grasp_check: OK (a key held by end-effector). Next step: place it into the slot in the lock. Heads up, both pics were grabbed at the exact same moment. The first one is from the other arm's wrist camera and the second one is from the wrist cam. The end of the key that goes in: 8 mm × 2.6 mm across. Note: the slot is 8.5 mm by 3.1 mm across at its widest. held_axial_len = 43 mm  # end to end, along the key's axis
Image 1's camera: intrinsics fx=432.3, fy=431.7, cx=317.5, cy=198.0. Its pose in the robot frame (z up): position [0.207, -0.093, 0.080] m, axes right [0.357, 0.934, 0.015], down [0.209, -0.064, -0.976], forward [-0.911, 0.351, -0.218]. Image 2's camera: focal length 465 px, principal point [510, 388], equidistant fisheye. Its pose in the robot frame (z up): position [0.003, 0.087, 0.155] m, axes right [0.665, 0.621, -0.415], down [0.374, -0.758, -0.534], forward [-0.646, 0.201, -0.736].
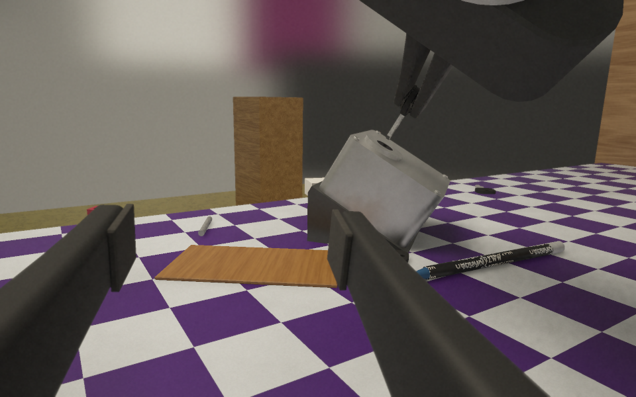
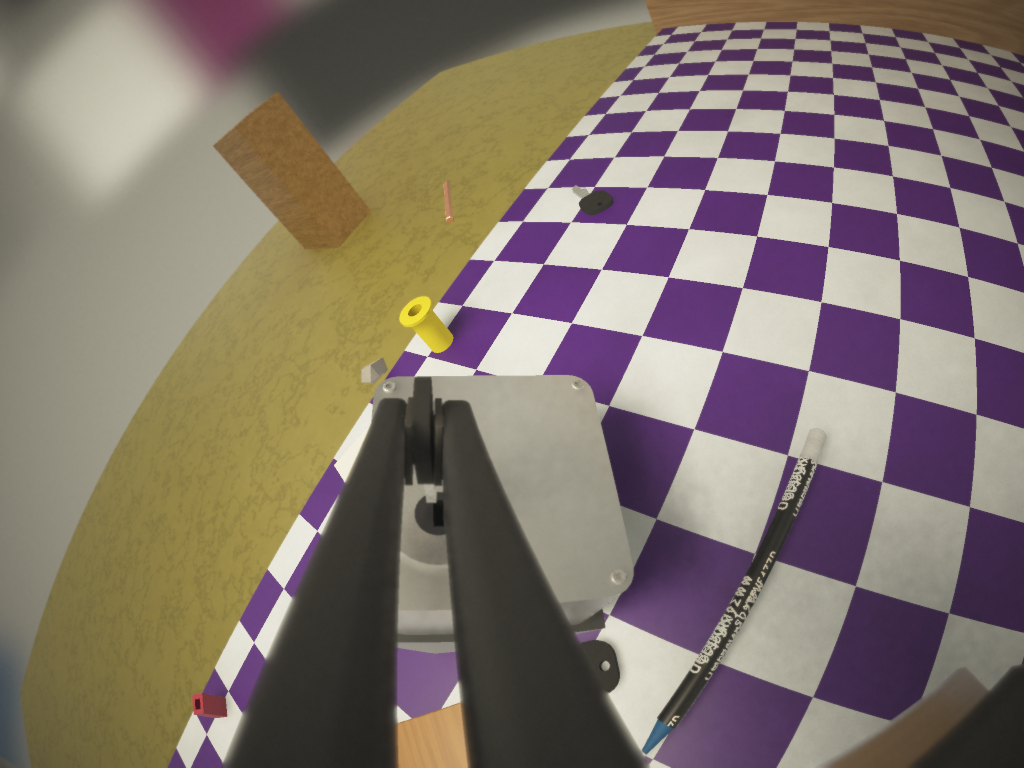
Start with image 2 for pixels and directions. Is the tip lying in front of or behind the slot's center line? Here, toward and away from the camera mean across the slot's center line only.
Behind
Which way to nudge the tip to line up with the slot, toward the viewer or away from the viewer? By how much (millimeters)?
4.1 mm toward
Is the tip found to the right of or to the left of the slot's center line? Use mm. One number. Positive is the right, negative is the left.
-1.3
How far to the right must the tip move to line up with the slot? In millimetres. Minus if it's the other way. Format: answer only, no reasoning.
1.3
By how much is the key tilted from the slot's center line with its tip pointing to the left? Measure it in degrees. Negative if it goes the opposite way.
-1
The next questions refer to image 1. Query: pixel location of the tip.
[387, 139]
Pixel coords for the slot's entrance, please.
[384, 145]
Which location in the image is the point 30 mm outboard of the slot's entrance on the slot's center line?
[407, 111]
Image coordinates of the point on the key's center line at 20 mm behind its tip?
[401, 116]
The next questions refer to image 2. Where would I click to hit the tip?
[431, 494]
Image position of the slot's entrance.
[438, 513]
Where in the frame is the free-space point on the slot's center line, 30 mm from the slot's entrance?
[434, 462]
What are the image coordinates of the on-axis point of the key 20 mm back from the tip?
[427, 458]
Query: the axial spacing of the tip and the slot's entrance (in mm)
4.5
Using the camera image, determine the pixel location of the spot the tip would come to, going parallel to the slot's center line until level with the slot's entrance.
[432, 500]
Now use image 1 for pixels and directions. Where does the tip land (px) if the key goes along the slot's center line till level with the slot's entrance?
[384, 143]
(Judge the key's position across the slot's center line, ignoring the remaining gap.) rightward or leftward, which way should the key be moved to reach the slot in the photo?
rightward
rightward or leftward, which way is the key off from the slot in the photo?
leftward
